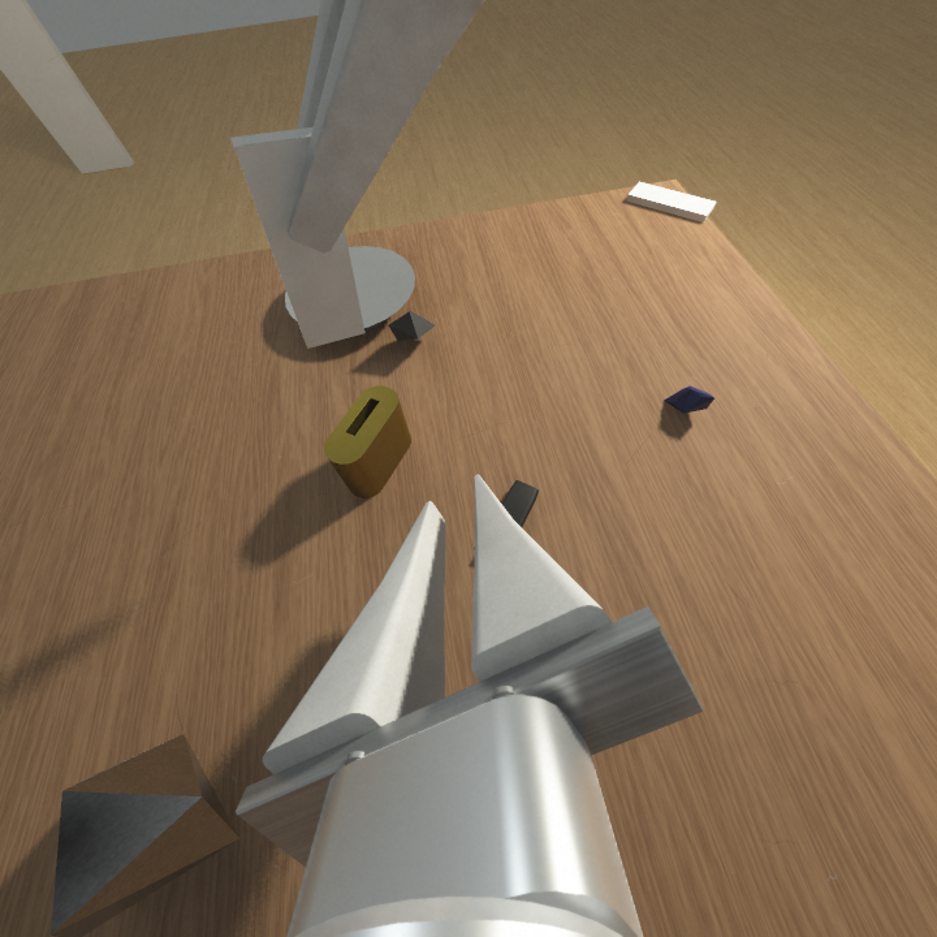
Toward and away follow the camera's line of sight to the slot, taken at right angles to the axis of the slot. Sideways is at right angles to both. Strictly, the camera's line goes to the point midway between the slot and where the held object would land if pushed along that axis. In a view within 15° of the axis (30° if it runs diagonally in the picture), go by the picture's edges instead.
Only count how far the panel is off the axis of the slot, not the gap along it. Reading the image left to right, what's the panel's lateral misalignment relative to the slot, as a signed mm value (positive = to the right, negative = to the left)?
+4.0 mm
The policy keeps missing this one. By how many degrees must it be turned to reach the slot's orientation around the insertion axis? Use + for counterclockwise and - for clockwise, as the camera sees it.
39°
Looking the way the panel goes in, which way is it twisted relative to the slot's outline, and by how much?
Clockwise, 39°
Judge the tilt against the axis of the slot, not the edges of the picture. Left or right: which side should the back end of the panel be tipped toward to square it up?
Left
